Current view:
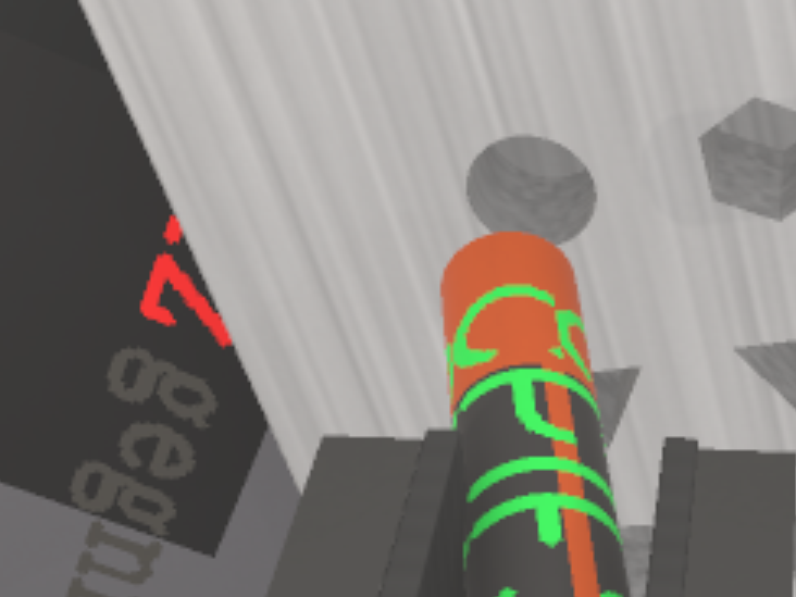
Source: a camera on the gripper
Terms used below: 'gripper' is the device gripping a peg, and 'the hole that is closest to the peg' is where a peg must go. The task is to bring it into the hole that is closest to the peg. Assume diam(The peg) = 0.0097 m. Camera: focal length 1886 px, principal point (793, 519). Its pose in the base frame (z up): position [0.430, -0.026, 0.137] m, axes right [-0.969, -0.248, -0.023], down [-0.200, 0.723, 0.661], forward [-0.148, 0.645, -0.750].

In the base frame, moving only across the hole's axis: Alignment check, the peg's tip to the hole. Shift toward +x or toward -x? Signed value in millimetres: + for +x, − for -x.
0.0
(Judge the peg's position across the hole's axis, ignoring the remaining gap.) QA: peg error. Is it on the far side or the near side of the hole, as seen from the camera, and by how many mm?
Far side, 0.8 mm
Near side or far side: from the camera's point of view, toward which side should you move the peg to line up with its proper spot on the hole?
Near side
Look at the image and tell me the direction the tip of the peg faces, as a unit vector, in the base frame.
[0.21, 0.02, -0.98]
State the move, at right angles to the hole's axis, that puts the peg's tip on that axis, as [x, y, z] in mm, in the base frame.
[0.0, -0.8, 0.0]
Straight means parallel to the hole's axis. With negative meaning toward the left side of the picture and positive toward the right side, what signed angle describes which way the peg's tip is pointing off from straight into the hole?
-12°
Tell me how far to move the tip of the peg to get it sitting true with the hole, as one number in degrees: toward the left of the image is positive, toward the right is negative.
-12°
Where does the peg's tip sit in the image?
(508, 287)
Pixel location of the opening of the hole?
(531, 193)
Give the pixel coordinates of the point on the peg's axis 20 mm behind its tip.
(532, 469)
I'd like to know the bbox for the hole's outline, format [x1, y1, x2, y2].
[466, 135, 595, 247]
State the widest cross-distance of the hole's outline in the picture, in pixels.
132 px
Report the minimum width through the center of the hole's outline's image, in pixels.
109 px
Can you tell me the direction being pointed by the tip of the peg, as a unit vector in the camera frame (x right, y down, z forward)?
[-0.18, -0.67, 0.72]
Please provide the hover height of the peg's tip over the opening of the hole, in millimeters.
11.5 mm
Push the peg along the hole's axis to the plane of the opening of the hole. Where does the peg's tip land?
(529, 202)
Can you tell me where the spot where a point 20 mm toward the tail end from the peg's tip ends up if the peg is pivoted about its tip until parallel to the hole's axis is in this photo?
(466, 465)
